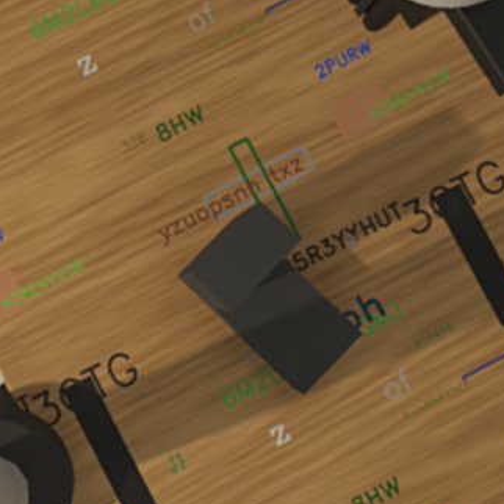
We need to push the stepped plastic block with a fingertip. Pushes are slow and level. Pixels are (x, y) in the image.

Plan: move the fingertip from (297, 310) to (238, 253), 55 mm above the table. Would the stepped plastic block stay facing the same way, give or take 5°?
Yes
